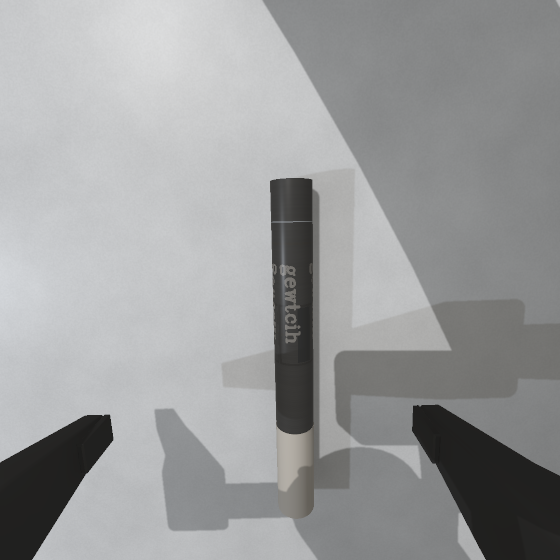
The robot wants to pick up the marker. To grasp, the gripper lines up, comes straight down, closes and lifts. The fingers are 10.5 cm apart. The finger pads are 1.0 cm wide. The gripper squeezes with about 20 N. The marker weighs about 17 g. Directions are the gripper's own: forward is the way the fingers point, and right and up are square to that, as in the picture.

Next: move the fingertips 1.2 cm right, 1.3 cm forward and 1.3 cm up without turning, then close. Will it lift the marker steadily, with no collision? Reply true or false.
false

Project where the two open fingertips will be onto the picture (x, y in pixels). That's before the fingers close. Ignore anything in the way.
(157, 374) and (432, 365)

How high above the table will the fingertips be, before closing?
1.8 cm

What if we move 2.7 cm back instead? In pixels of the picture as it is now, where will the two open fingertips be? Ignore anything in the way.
(60, 488) and (452, 478)
